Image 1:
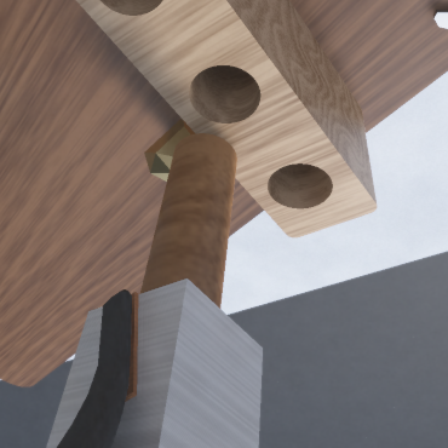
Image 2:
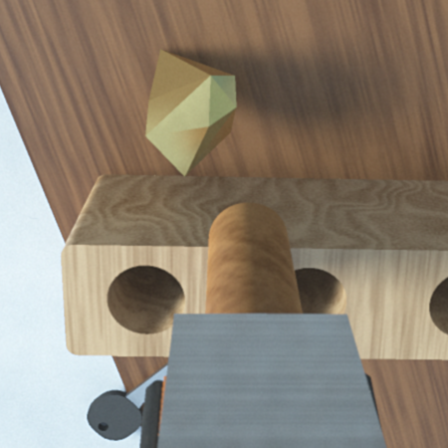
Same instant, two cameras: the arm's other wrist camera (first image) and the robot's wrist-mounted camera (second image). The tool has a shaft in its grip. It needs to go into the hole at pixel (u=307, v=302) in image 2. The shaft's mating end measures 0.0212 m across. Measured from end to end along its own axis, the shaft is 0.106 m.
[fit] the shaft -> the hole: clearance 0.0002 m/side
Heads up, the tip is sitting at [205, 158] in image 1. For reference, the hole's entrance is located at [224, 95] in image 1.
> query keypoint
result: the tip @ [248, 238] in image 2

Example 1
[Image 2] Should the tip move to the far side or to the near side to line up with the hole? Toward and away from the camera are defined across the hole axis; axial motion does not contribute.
Far side
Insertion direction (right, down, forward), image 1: [0.15, -0.67, 0.73]
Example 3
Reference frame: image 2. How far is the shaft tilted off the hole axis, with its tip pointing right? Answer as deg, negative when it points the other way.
-1
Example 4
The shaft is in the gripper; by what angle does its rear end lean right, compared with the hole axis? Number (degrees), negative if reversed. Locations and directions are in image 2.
1
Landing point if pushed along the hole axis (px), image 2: [248, 237]
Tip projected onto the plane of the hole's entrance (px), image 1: [205, 156]
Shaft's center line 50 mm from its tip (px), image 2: [255, 344]
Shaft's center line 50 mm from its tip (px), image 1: [183, 282]
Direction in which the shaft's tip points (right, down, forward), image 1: [0.16, -0.66, 0.73]
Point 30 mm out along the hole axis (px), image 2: [319, 366]
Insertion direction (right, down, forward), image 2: [-0.03, -0.32, 0.95]
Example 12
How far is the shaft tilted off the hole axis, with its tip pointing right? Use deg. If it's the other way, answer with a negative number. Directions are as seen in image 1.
1
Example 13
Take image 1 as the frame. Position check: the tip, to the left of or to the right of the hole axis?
Left
